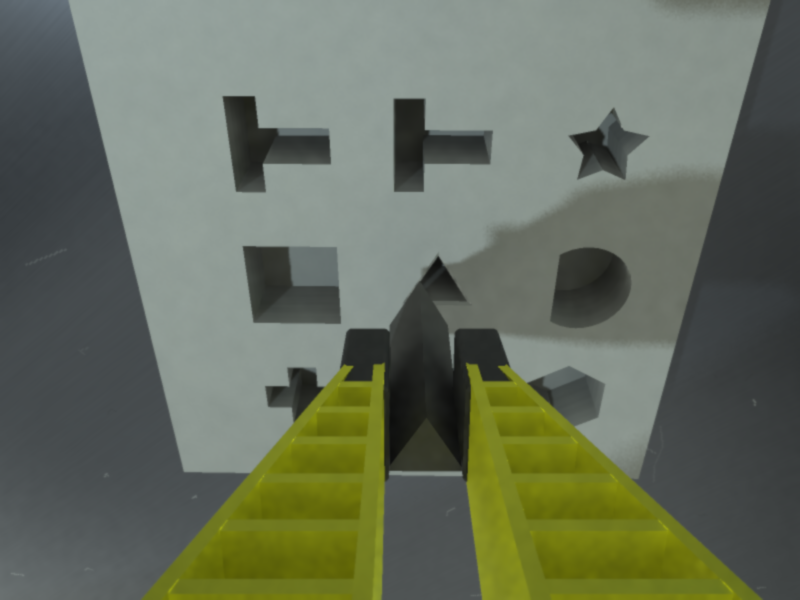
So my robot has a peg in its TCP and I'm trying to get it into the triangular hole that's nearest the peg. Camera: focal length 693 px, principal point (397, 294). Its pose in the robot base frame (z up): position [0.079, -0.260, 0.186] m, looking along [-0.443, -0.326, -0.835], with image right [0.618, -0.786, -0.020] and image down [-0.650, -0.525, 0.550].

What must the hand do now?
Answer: Tilt the peg's back end 4.1° further from the camera, pivoting on its leading end. Move the peg 4.6 mm to the right and 0.7 mm nearer to the camera. Then push it straight in.
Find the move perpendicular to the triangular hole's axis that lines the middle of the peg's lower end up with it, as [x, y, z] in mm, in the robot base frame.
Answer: [3.6, -3.0, 0.0]
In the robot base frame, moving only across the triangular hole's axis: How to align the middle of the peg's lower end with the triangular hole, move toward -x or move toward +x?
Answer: +x
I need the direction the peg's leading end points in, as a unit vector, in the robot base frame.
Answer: [-0.07, -0.03, -1.00]
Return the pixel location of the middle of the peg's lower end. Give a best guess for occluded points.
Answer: (419, 310)
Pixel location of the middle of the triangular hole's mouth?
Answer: (437, 287)
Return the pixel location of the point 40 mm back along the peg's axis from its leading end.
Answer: (424, 419)
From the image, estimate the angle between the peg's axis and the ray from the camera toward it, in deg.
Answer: 30.6°
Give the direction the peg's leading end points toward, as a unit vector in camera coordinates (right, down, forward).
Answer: [0.00, -0.49, 0.87]
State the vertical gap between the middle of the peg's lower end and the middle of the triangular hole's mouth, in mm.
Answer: 8.6 mm
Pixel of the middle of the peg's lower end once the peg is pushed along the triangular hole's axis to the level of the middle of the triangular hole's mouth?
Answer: (418, 290)
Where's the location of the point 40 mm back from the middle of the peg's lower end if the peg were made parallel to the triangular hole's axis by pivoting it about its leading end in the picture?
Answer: (420, 431)
